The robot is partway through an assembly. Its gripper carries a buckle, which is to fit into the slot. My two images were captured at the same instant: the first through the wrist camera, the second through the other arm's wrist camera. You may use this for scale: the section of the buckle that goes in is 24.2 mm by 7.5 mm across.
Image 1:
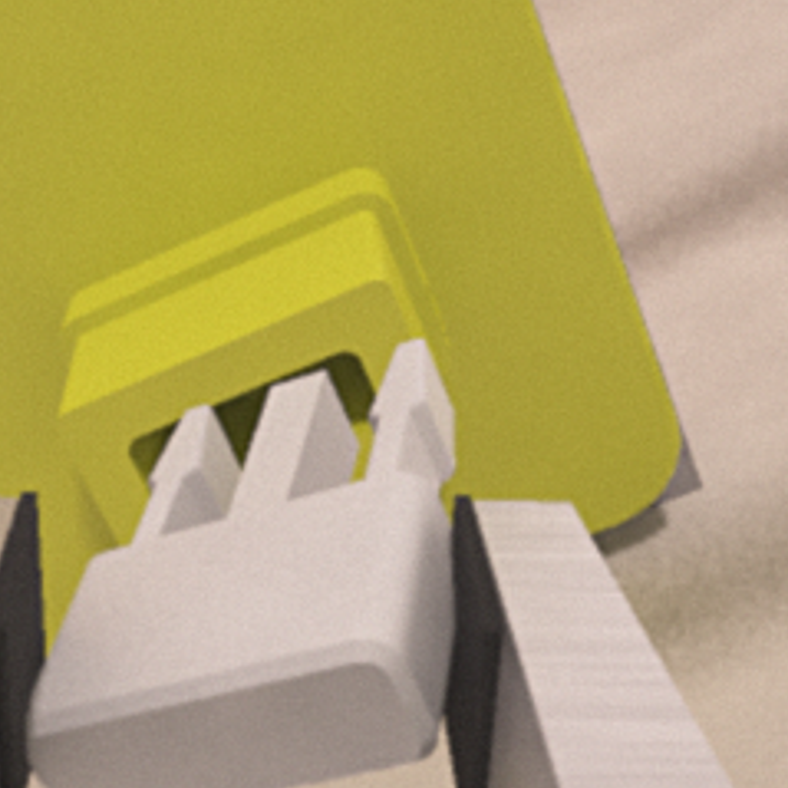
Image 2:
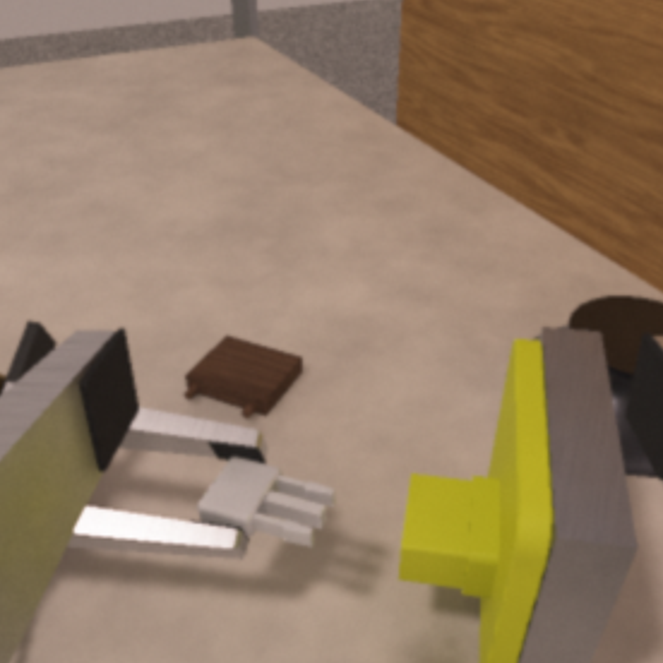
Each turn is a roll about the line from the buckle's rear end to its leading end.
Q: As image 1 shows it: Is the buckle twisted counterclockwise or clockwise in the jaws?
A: counterclockwise
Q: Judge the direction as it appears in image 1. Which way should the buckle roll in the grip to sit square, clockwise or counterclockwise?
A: clockwise
